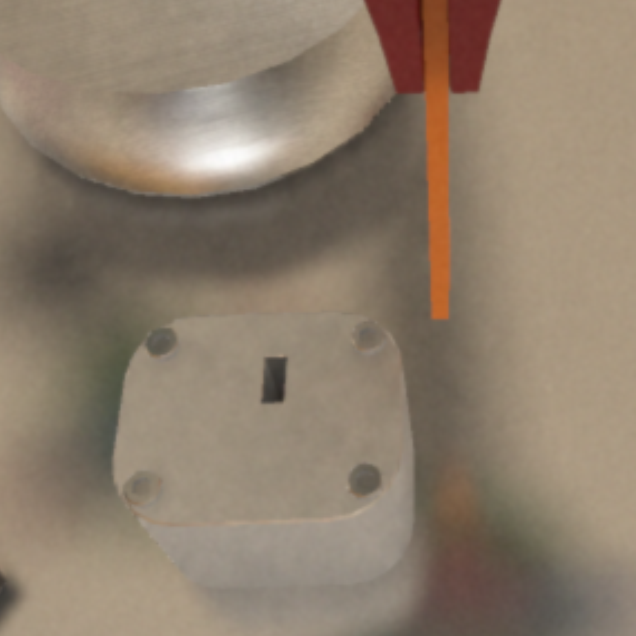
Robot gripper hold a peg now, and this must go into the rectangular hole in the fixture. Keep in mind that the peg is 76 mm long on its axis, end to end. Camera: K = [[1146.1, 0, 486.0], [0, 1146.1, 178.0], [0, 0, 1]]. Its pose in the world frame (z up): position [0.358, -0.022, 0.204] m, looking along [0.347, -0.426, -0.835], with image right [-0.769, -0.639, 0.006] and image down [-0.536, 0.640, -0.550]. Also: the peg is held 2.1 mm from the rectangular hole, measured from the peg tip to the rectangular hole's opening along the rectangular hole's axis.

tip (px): (440, 300)
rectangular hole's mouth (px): (274, 379)
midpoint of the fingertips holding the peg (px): (438, 69)
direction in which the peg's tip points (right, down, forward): [-0.03, 0.57, 0.82]
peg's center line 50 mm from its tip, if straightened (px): (429, 116)
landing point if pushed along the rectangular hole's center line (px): (440, 306)

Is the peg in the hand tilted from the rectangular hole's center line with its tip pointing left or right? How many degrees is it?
left, 2 deg

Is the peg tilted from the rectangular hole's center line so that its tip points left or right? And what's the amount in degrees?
left, 2 deg

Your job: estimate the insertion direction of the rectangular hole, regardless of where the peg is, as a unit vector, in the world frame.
[0.00, 0.00, -1.00]

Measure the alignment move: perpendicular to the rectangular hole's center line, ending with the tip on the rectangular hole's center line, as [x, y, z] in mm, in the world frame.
[11.8, 26.3, 0.0]

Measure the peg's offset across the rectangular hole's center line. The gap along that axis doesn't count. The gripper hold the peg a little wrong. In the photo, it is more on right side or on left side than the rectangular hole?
Right side

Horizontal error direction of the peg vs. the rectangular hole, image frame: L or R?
R

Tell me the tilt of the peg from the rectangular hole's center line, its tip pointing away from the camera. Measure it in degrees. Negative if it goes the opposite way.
-1

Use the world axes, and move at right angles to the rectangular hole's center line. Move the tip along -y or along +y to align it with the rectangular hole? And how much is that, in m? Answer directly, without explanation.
+y, 0.026 m

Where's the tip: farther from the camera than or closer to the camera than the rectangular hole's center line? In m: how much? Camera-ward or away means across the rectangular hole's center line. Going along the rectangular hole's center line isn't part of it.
farther, 0.006 m

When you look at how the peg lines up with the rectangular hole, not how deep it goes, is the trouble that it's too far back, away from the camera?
Yes

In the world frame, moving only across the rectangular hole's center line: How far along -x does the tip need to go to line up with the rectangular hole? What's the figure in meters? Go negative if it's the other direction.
-0.012
